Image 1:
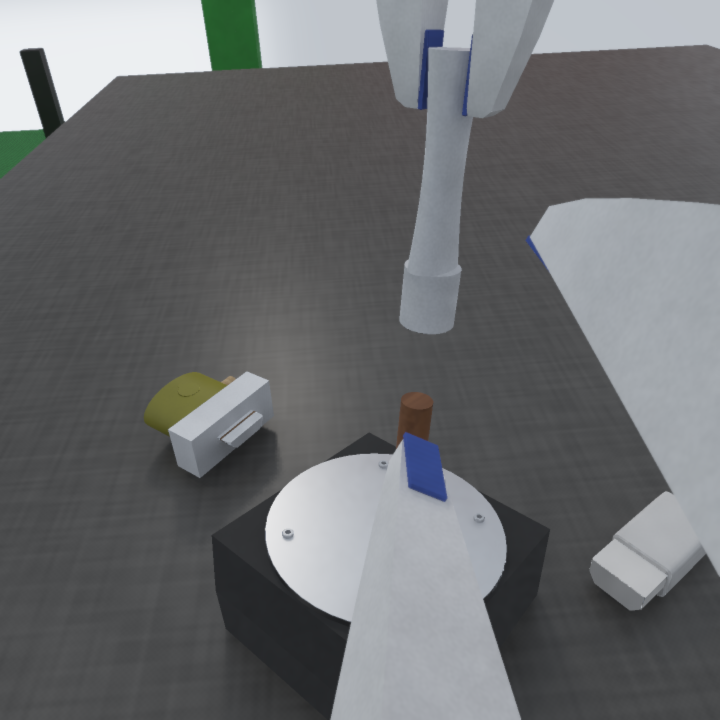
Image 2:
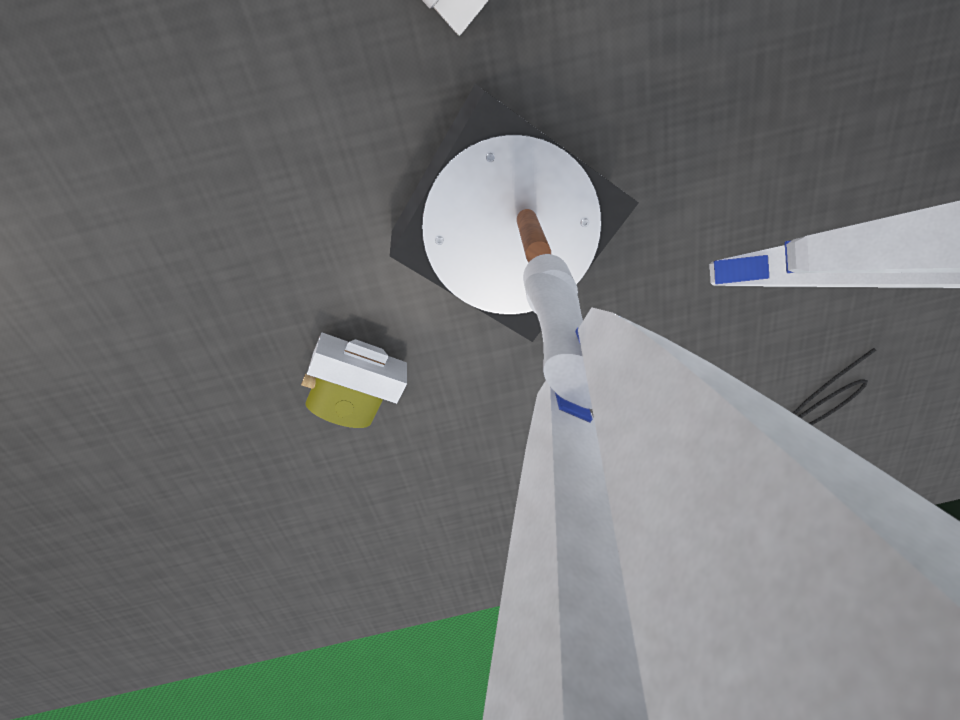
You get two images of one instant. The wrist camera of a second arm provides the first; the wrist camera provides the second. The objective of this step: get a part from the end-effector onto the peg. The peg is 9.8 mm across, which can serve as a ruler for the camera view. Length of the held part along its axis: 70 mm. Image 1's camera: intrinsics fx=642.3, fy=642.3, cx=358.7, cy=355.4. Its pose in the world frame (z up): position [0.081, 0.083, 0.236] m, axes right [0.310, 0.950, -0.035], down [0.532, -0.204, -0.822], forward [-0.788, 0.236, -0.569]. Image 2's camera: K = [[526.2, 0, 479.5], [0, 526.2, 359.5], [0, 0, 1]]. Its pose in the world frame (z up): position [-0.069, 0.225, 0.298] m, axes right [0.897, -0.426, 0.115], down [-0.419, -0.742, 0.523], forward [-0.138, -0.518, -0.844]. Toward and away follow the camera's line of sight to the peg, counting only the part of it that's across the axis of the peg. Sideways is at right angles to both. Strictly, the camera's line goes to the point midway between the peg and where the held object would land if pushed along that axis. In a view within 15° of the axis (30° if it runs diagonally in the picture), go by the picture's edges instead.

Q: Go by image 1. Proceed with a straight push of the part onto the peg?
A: Yes. It's lined up and straight, so slide it straight on.
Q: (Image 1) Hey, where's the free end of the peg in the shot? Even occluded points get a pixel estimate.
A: (417, 400)
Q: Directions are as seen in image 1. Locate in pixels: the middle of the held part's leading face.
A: (426, 322)
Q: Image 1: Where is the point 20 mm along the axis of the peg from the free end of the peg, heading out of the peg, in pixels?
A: (424, 341)
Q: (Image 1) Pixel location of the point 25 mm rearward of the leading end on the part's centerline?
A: (436, 237)
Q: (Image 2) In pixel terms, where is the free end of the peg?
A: (538, 254)
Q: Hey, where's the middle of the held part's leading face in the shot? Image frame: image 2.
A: (546, 276)
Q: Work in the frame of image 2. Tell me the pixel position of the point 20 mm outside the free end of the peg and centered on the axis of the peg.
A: (544, 270)
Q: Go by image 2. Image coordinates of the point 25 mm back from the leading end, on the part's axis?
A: (555, 304)
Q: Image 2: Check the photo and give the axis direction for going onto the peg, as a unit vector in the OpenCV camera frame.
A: [0.00, -0.46, 0.89]
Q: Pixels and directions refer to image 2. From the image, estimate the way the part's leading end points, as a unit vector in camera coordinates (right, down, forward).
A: [0.00, -0.46, 0.89]
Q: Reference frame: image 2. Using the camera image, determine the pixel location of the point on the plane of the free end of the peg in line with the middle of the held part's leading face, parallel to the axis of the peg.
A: (538, 254)
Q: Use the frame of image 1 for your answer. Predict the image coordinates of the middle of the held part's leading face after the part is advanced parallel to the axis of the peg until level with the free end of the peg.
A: (417, 400)
